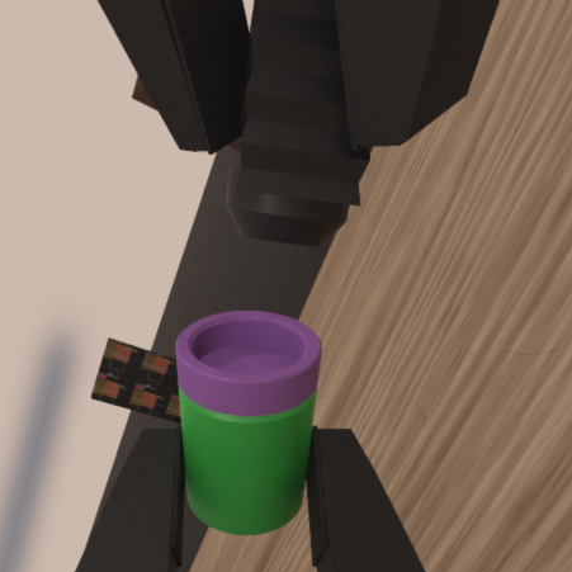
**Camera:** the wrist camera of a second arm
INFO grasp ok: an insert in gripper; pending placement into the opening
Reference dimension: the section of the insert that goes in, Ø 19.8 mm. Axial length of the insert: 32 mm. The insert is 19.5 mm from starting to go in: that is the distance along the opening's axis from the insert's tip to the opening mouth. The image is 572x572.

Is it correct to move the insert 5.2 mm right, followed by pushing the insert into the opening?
No. That move goes the wrong way. Tilt the insert's rear end 6° left and 13° toward the camera, pivoting on its tip. Shift the insert 5.2 mm left. Then push it straight in.
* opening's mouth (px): (248, 341)
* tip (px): (282, 238)
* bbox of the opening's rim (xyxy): [192, 316, 304, 371]
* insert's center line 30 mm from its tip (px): (317, 8)
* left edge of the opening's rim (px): (192, 340)
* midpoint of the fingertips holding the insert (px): (303, 133)
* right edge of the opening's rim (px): (304, 343)
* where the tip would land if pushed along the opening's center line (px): (275, 343)
